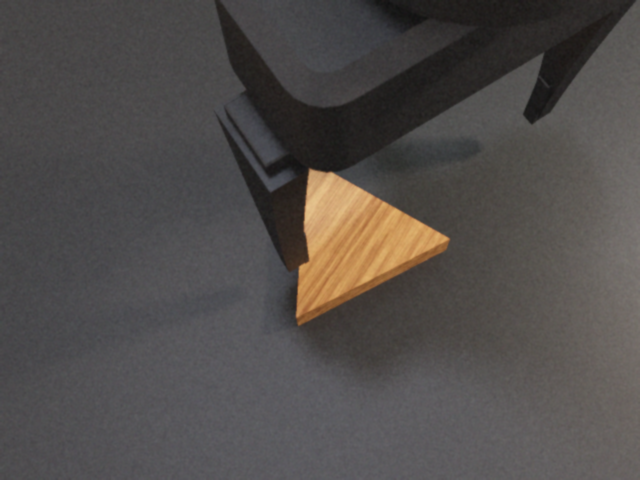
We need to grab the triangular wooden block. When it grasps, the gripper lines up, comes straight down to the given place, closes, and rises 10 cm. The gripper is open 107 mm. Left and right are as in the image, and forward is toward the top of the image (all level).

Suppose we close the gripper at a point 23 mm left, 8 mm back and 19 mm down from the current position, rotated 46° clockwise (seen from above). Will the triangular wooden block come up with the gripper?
Yes.
